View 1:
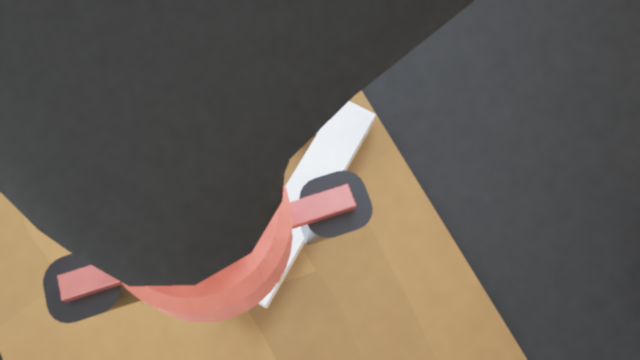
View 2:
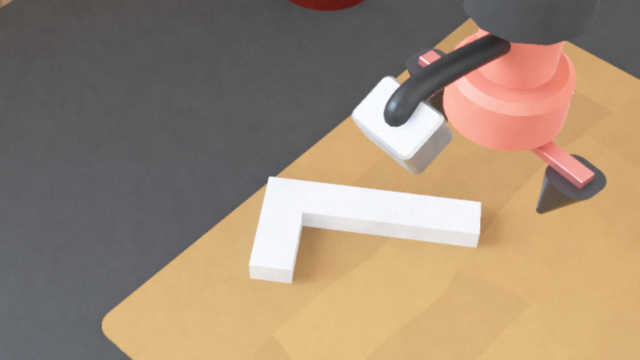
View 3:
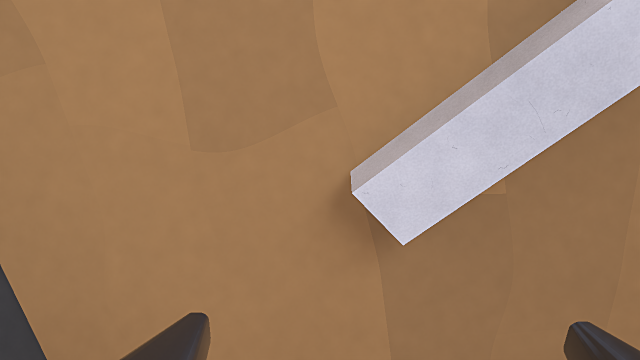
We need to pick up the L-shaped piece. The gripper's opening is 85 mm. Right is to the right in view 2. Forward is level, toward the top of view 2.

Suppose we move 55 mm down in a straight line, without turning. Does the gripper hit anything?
No
